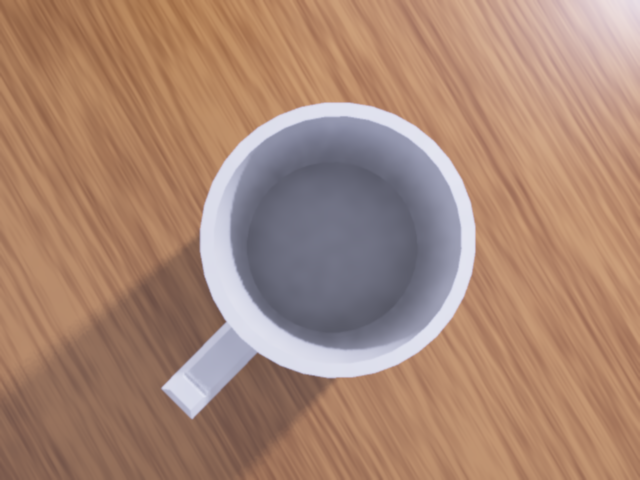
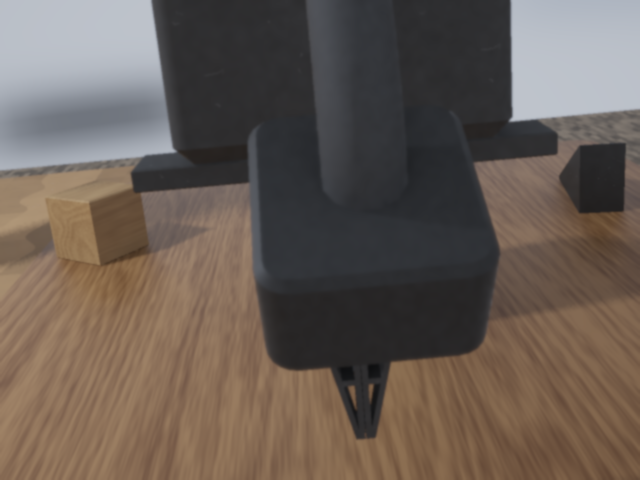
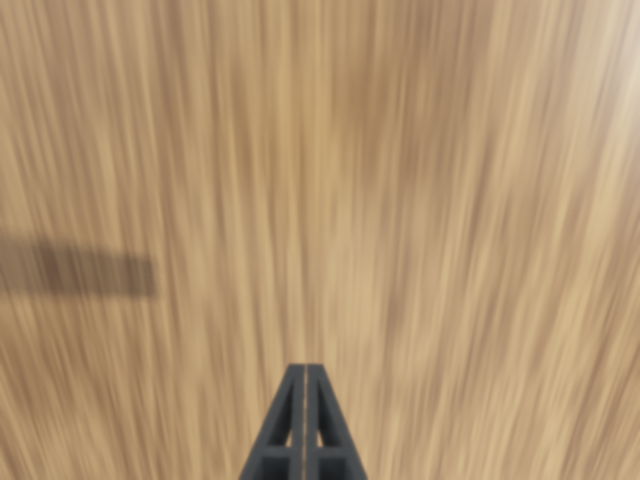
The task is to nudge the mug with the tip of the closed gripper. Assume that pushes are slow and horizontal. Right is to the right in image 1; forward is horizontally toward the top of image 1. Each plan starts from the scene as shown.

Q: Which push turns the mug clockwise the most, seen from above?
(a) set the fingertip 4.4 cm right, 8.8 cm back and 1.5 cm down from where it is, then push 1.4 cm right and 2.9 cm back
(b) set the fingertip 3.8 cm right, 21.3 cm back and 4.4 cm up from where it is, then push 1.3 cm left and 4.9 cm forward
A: (b)

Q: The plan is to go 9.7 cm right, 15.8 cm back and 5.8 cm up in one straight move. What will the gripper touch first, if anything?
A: The mug

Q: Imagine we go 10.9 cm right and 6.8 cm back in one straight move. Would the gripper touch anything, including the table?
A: No

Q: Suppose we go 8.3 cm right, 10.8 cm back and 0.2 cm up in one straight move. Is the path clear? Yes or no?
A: No

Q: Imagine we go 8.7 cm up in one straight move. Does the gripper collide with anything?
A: No.

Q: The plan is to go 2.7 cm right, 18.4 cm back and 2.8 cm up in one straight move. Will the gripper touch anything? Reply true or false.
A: true
